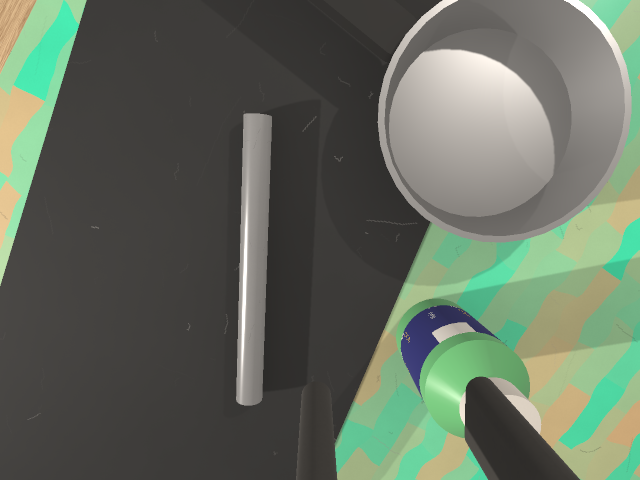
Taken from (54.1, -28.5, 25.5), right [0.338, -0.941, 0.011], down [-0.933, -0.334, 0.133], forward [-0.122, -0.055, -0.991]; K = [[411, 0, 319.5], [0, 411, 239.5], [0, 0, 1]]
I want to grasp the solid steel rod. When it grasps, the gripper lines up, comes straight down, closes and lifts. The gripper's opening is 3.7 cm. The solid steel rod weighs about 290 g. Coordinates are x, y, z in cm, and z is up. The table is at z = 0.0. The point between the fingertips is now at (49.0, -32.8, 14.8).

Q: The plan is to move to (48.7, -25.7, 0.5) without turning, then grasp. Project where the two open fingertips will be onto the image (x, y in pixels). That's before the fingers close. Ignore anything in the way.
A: (213, 253) and (273, 252)

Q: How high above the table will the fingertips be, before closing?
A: 0.5 cm

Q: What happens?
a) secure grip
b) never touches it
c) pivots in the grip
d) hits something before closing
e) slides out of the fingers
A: a
